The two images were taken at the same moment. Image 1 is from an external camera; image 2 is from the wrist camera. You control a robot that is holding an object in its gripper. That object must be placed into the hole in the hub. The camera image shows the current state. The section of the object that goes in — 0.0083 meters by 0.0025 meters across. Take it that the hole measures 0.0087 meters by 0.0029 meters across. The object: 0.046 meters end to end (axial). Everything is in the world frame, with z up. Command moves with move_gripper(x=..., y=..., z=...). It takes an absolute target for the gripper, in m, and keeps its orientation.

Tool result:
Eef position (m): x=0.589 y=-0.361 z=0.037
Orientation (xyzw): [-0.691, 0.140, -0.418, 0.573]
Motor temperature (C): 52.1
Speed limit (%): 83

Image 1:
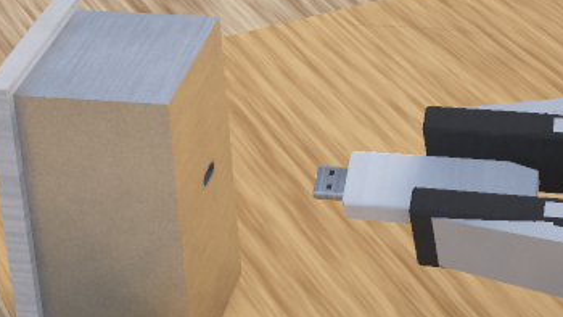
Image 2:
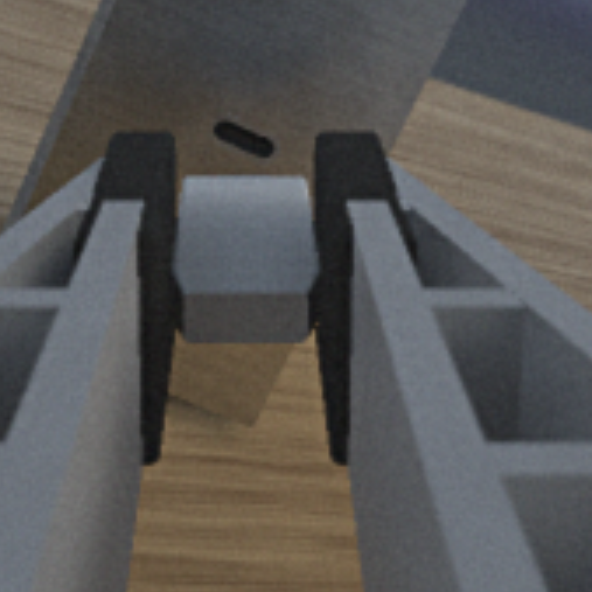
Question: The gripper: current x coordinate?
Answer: 0.589 m
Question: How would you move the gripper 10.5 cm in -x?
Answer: move_gripper(x=0.484, y=-0.361, z=0.037)
